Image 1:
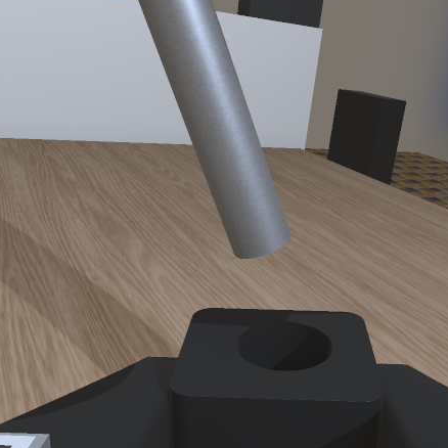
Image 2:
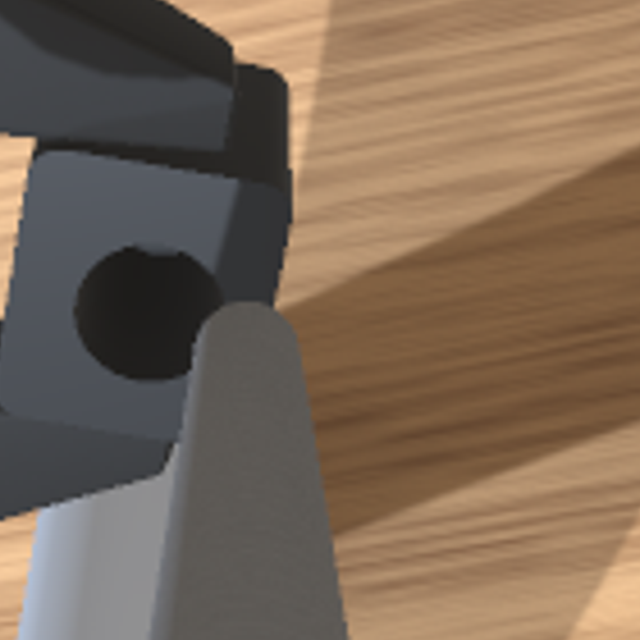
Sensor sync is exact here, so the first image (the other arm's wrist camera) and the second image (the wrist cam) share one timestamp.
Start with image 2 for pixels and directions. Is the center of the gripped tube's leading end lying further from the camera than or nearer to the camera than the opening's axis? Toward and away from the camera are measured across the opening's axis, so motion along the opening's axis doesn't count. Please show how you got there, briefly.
Image 2: tip at (247, 354), opening at (149, 313)
Image 1: tip at (262, 244), opening at (284, 344)
Let g be the gap along the axis, d the offset away from image 2's camera, and s the offset to the right in image 2
s ≈ 9.4 mm
In image 2 it looks 2.8 mm out along the axis: 0.44 g + 0.9 d - 0.04 s = 2.8
In image 1 it looks 15.6 mm out along the axis: 0.87 g + 0.06 d + 0.49 s = 15.6
Solving: g = 12.8 mm, d = -2.7 mm
Answer: nearer

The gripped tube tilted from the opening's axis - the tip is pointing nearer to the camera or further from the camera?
further
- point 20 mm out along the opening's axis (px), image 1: (288, 219)
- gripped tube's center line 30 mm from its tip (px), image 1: (197, 61)
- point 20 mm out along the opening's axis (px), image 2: (139, 412)
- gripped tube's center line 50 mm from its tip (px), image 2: (247, 444)
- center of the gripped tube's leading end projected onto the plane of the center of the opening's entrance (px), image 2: (248, 293)
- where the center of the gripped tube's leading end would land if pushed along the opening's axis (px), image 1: (261, 316)

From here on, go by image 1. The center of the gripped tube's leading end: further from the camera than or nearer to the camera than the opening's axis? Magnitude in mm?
further, 9.0 mm

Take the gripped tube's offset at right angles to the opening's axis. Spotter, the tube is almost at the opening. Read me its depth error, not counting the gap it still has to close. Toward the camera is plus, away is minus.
-9.0 mm

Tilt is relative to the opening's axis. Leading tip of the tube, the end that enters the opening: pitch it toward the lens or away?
Toward the lens
